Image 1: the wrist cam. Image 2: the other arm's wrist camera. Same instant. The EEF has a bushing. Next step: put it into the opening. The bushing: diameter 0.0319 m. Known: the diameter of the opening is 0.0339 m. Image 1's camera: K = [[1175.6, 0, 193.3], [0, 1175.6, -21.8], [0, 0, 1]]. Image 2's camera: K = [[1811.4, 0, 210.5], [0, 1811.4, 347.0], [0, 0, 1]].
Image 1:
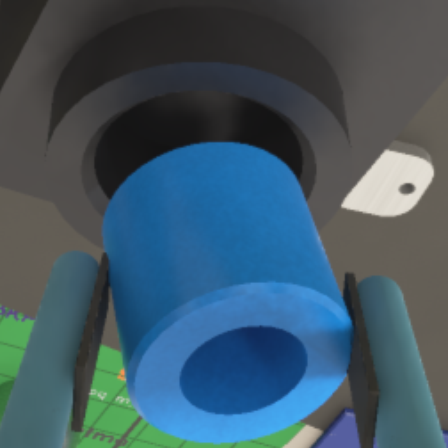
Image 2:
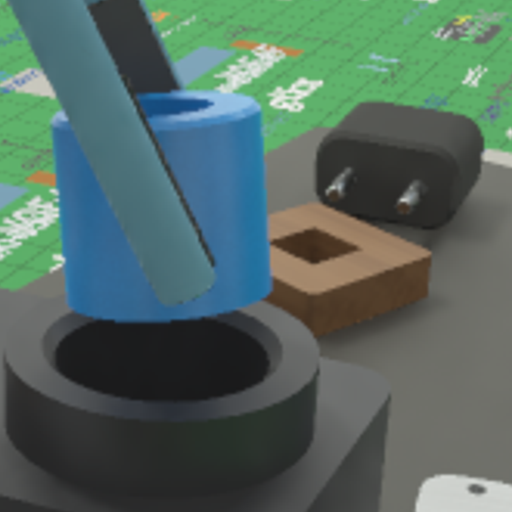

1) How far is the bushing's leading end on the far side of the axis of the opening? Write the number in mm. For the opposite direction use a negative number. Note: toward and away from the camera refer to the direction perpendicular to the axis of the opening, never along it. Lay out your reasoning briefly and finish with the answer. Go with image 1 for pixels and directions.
Image 1: leading end at (204, 221), opening at (198, 175)
Image 2: leading end at (169, 293), opening at (162, 346)
Let g be the gap along the axis, d the offset away from image 1's camera, and s the offset to the right in image 1
s ≈ 0.7 mm
In image 1 it looks 7.1 mm out along the axis: 0.74 g + 0.67 d = 7.1
In image 2 it looks 0.7 mm across the axis (right is positive): 1.0 d - 0.07 s = 0.7
Solving: g = 8.9 mm, d = 0.7 mm
Answer: 0.7
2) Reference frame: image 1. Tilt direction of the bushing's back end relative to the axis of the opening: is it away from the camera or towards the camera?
Towards
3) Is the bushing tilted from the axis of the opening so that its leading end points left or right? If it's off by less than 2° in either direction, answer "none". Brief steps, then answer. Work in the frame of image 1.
Leading end at (204, 221)
20 mm back along its center line: (230, 320)
If it were straight, that would be at (205, 331)
The difference has a component of 24.7 px right
At about 7.05 px/mm, that's 24.7 / 7.05 = 3.5 mm
Its back end leans asin(3.5 / 20) = 10° that way, so its leading end points left
Answer: Left
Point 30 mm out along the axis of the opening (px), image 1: (200, 335)
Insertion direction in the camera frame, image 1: [-0.01, -0.62, 0.78]
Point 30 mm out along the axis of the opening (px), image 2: (169, 166)
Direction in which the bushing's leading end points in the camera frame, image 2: [0.07, 0.96, 0.28]
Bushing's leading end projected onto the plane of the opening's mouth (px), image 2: (167, 344)
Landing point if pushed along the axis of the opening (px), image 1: (203, 178)
